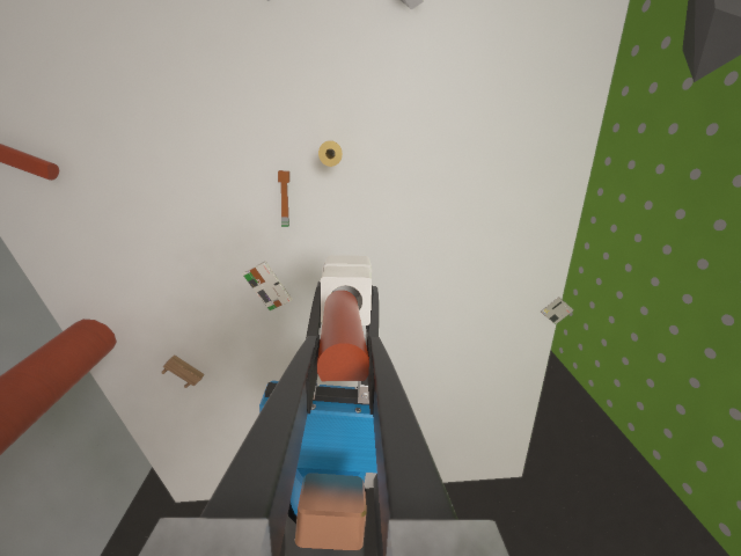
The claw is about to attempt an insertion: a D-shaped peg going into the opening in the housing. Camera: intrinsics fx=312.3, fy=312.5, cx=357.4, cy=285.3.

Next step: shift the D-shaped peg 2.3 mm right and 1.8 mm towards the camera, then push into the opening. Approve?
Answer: No. Swing the D-shaped peg's tail end 3 deg left and 2 deg away from the camera, pivoting on its leading end. Then make that move, and guide it straight in.
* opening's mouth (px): [345, 301]
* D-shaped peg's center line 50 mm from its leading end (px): [342, 346]
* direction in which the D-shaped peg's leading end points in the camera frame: [-0.06, -0.25, 0.97]
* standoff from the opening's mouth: 2.2 mm
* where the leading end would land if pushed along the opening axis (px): [341, 304]
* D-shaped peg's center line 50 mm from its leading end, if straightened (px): [335, 350]
